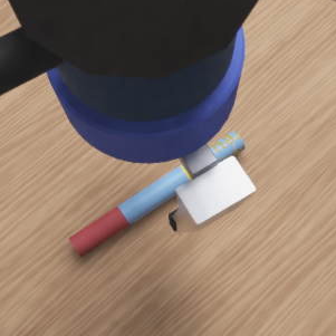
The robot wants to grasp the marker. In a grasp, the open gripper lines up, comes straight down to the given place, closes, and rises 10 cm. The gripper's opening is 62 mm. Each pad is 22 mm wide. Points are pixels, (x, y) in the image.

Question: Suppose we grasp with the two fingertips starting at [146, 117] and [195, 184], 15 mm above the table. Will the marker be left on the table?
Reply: Yes.
